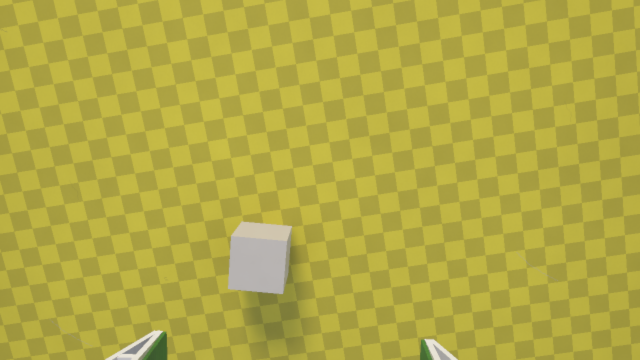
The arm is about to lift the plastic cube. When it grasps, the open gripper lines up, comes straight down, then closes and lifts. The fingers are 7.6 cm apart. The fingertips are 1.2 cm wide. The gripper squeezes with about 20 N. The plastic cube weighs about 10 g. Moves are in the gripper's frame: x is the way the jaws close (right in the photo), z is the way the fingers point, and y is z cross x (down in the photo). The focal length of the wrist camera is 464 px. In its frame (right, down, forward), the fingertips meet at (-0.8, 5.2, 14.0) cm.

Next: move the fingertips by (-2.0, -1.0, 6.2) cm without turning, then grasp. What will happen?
It's held firmly, and lifts cleanly.

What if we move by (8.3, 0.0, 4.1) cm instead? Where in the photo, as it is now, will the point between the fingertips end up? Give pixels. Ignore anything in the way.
(517, 303)

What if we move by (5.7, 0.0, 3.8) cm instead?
(451, 304)

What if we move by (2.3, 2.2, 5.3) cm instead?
(357, 335)
